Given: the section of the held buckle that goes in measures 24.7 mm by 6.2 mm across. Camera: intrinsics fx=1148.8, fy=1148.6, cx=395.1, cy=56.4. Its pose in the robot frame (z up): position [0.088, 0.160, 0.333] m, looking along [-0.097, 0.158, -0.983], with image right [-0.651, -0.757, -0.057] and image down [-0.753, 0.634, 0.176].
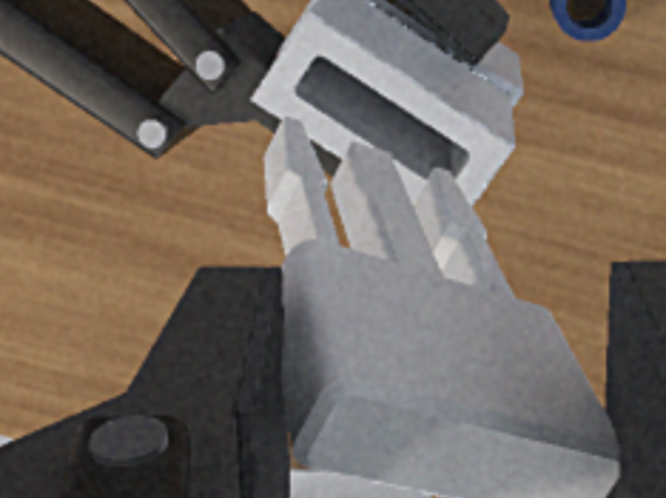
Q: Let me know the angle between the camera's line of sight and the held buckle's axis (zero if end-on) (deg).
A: 31°
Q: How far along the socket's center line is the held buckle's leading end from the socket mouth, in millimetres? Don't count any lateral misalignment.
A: 21.4 mm
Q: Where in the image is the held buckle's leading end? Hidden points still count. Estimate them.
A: (359, 166)
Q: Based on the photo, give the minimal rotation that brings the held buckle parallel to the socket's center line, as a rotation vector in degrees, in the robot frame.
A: [-4, 20, -1]
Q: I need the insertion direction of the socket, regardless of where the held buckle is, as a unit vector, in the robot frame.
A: [0.01, -0.03, -1.00]
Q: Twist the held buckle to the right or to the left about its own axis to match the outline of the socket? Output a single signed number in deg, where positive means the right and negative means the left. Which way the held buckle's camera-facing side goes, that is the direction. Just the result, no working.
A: 8
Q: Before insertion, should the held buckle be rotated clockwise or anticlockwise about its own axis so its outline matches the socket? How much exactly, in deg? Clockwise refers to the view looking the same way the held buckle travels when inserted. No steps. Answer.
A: Clockwise, 8°
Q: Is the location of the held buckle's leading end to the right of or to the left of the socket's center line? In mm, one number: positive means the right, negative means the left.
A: -1.0
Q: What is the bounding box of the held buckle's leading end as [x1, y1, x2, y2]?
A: [262, 115, 452, 213]
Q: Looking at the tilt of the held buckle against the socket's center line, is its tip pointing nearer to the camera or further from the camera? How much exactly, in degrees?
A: Nearer, 7°
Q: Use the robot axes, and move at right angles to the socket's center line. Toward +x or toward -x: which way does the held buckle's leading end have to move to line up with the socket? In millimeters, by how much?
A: -x, 0.9 mm
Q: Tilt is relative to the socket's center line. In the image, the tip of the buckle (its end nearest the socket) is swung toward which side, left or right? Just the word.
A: left
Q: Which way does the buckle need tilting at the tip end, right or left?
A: Right
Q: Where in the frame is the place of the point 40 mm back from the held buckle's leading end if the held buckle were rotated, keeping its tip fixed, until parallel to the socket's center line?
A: (308, 309)
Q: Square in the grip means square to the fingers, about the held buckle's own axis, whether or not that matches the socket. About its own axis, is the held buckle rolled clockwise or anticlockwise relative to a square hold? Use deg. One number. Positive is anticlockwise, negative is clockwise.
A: -27
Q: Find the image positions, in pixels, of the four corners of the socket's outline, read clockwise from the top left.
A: (317, 51), (473, 154), (446, 193), (290, 92)
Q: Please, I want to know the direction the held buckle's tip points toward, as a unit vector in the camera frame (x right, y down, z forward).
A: [-0.21, -0.41, 0.89]
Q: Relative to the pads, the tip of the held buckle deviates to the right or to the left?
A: Left
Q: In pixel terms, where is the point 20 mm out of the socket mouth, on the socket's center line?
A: (367, 167)
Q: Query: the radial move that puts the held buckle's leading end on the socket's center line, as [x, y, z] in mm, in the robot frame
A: [-0.9, -0.3, 0.0]
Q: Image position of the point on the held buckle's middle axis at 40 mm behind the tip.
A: (444, 392)
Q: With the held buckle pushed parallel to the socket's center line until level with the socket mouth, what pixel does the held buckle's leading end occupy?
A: (376, 119)
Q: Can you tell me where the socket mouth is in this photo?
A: (382, 123)
